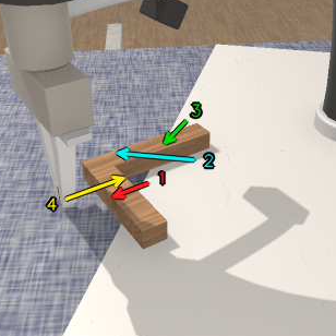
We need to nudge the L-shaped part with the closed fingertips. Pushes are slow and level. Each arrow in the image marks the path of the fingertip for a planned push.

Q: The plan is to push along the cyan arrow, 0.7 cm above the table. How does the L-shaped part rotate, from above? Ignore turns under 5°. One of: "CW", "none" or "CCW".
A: CCW
